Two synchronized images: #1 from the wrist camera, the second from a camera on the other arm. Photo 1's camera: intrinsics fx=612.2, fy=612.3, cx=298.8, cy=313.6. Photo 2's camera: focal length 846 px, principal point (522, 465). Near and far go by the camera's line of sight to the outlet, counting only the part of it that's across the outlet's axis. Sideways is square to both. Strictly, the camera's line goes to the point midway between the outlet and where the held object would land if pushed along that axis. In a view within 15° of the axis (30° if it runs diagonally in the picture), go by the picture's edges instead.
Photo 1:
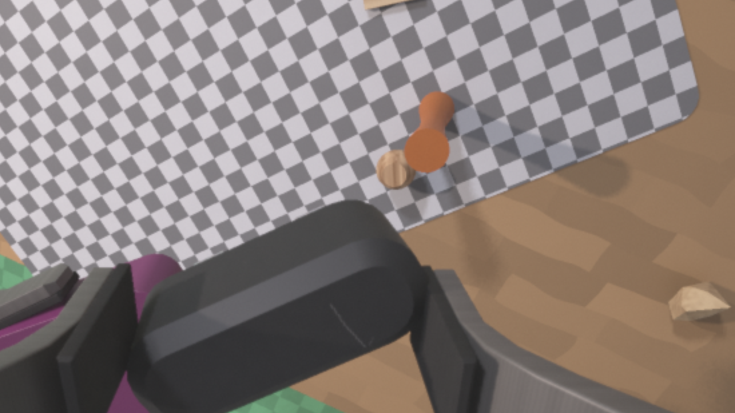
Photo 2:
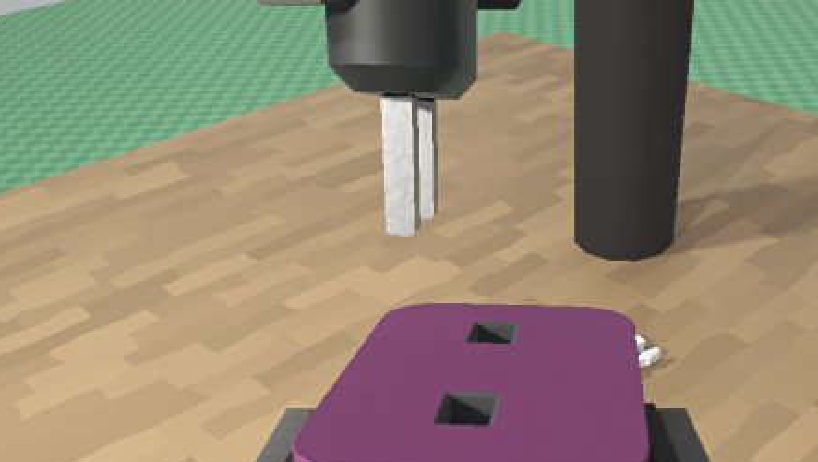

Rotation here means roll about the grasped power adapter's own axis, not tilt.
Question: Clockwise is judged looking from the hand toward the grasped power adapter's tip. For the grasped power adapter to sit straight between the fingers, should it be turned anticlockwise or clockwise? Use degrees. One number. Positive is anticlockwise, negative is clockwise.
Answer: -24
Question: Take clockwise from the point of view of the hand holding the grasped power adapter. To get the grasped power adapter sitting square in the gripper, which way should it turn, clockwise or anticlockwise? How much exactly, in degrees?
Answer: clockwise, 24 degrees
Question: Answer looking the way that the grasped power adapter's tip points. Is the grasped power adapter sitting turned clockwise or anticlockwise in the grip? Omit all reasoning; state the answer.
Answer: anticlockwise
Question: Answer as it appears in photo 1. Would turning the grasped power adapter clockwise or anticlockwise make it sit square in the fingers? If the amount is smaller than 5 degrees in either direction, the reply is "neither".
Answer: clockwise
